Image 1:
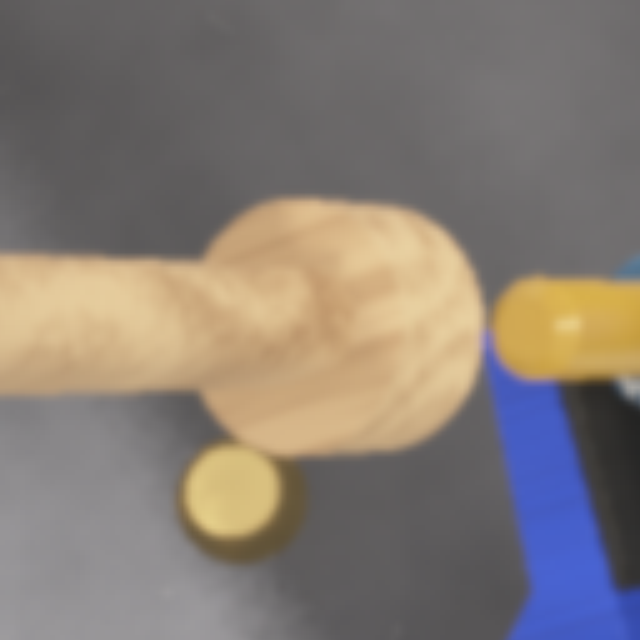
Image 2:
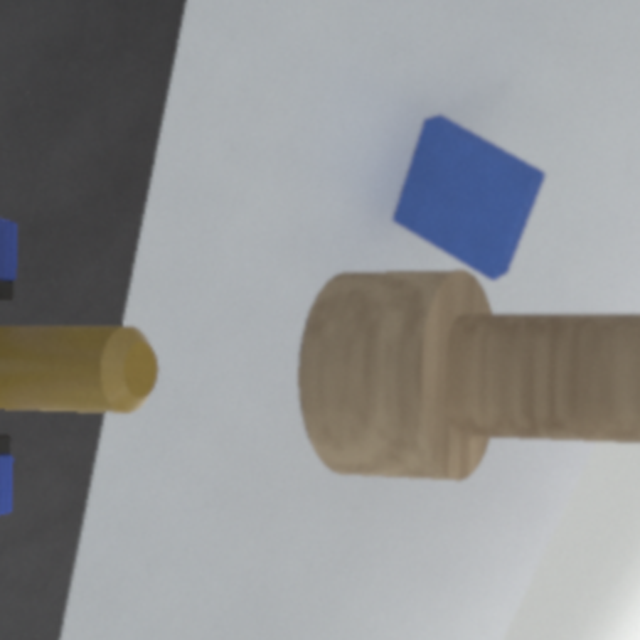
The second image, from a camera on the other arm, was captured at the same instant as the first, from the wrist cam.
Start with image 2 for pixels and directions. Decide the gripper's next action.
It's lined up and straight, so slide it straight on.
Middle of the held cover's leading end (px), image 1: (379, 328)
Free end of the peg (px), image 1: (526, 329)
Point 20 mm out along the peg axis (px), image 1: (400, 328)
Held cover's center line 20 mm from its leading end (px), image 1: (223, 327)
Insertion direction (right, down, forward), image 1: [0.39, 0.02, 0.92]
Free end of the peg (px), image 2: (141, 369)
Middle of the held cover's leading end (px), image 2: (346, 373)
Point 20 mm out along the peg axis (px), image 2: (317, 372)
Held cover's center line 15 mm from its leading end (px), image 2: (497, 376)
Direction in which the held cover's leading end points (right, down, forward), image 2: [-0.92, -0.01, 0.39]
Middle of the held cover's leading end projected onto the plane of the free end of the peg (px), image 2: (141, 369)
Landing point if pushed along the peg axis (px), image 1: (526, 329)
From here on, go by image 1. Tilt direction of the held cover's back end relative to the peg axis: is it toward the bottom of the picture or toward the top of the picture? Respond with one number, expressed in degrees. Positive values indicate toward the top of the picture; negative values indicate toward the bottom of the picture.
0.0
